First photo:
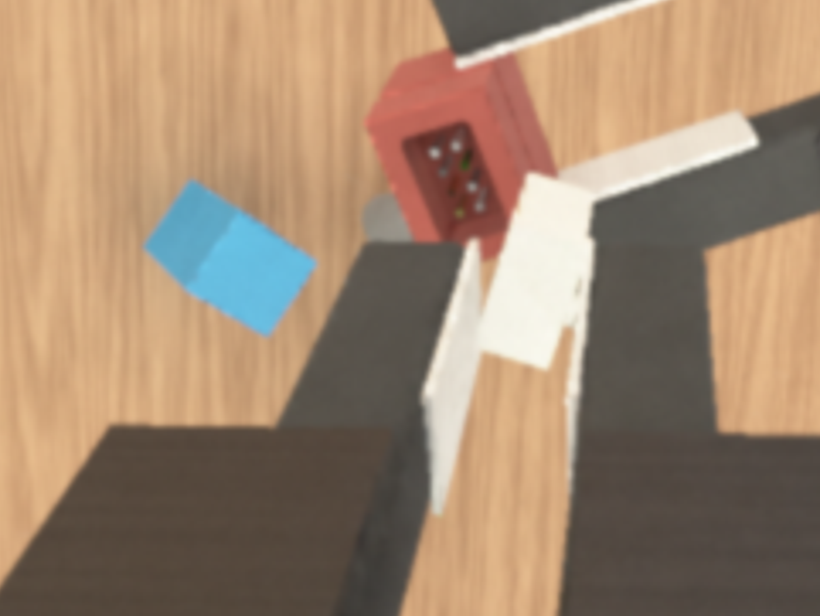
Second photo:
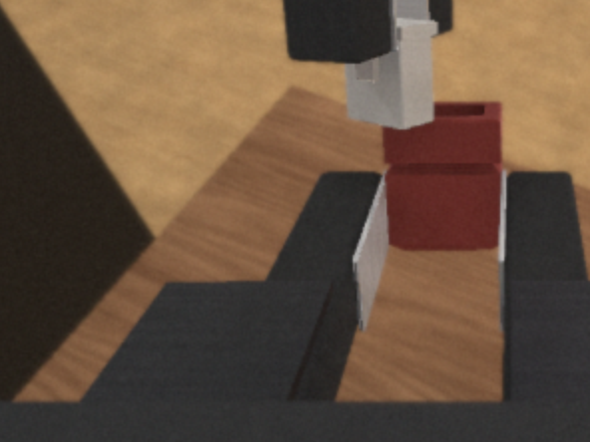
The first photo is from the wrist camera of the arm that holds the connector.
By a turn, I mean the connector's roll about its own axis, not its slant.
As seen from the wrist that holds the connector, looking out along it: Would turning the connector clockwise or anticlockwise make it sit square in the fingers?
anticlockwise
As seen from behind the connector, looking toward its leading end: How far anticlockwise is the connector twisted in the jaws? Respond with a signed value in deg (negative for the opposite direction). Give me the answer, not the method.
-18
